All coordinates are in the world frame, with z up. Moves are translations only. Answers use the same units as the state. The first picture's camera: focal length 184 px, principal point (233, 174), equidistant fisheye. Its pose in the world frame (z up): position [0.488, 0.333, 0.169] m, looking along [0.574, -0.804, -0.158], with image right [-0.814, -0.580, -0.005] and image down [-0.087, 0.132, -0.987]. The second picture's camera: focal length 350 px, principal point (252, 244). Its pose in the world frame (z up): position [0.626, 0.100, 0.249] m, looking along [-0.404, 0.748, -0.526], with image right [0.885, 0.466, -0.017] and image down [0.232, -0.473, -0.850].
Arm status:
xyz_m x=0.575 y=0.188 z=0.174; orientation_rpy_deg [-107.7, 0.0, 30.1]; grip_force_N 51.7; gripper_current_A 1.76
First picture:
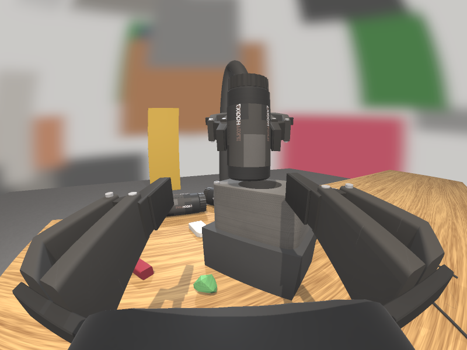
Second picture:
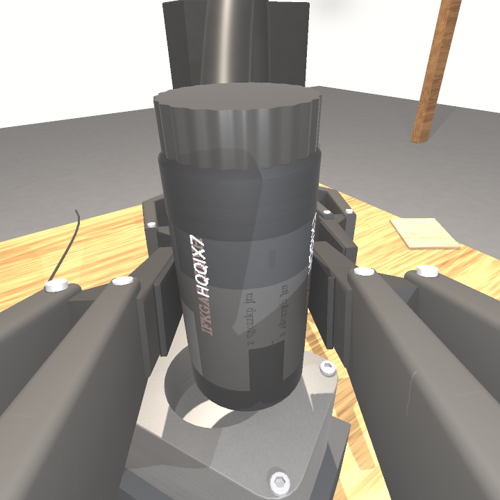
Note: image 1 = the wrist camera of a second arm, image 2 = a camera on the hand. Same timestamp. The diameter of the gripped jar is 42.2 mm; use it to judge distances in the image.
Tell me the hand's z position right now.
0.174 m
